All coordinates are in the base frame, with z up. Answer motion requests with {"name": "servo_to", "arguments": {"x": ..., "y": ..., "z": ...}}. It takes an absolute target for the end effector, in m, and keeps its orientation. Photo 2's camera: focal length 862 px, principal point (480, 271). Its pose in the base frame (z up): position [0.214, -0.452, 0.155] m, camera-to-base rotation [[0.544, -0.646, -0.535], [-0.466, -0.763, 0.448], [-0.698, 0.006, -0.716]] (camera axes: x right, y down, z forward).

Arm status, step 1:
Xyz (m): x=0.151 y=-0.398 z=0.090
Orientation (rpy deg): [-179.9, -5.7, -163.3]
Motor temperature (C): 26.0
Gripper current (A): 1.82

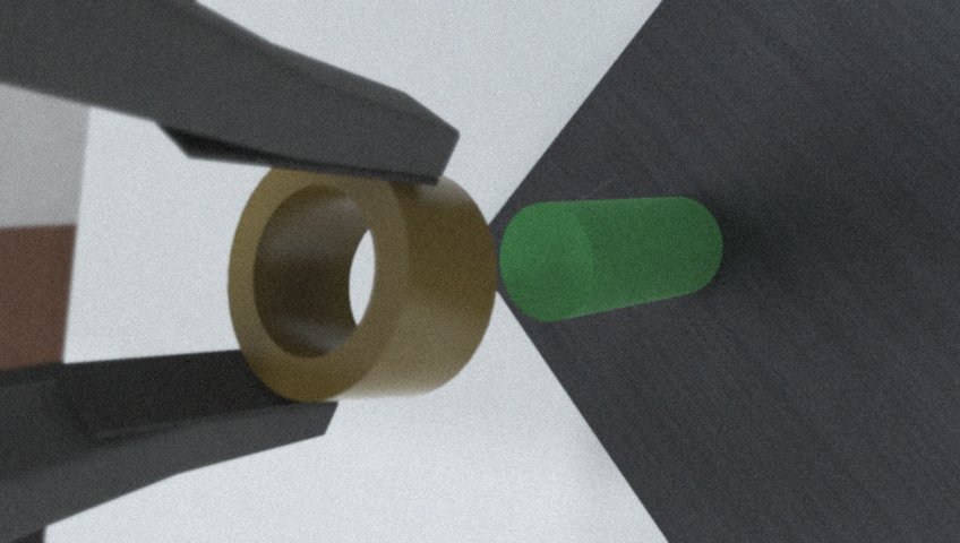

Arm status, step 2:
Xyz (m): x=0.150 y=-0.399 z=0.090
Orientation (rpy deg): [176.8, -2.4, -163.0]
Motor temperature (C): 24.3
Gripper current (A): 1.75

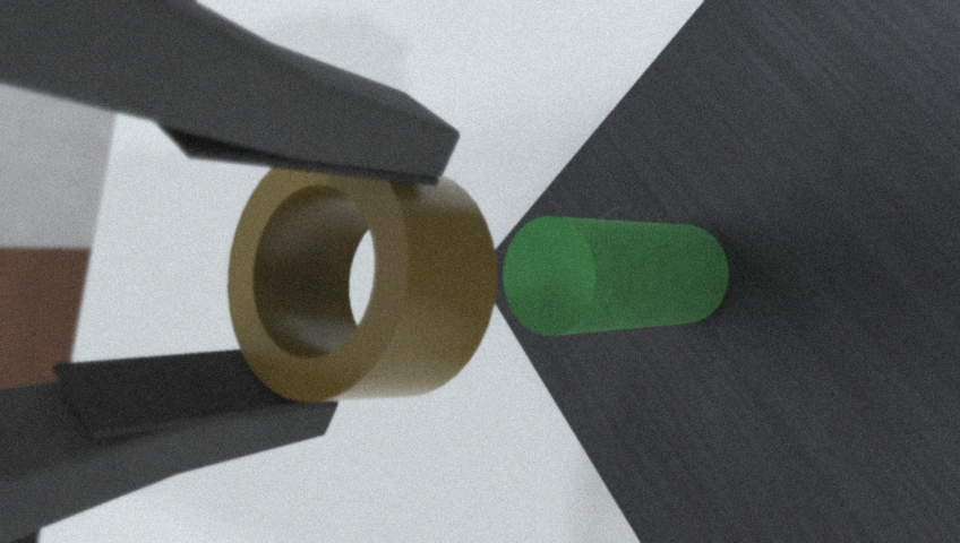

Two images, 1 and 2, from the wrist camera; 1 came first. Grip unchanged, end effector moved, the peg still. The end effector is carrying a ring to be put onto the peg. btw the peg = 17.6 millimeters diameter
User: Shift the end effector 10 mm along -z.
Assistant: {"name": "servo_to", "arguments": {"x": 0.150, "y": -0.399, "z": 0.080}}
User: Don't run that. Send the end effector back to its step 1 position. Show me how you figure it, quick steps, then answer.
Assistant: Now at x=0.150 y=-0.399 z=0.090
Move by x=0.001 y=0.001 z=0.000
x: 0.150 + 0.001 = 0.151
y: -0.399 + 0.001 = -0.398
z: 0.090 + 0.000 = 0.090
So: {"name": "servo_to", "arguments": {"x": 0.151, "y": -0.398, "z": 0.090}}
